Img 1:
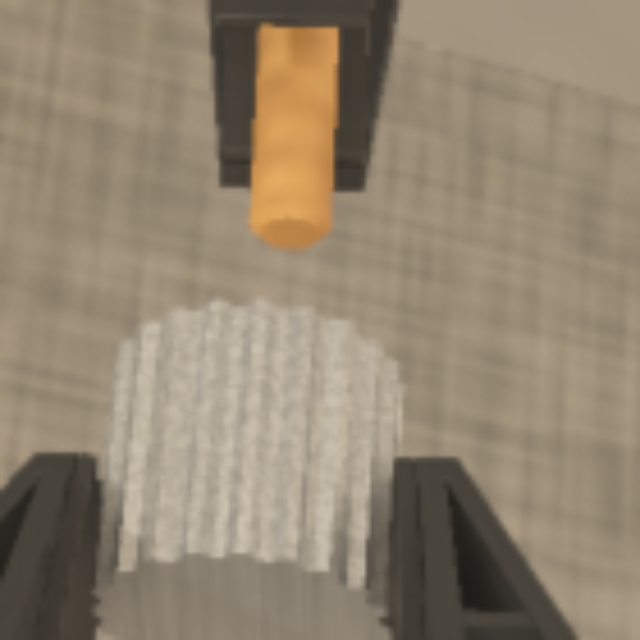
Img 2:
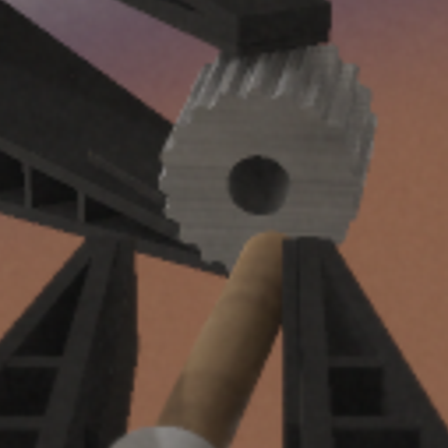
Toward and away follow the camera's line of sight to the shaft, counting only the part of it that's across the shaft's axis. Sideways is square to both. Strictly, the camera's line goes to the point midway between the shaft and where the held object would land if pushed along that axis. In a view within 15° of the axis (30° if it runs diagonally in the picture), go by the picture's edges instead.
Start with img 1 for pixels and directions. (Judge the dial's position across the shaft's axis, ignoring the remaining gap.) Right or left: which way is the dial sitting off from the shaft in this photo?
left
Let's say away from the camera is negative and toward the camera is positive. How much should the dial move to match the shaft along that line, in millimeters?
-4 mm
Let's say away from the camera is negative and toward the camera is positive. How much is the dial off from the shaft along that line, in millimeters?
+4 mm
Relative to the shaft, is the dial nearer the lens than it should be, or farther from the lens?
Nearer
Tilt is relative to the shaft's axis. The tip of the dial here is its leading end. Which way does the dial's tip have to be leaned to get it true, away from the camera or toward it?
Toward
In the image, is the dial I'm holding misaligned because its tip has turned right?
Yes
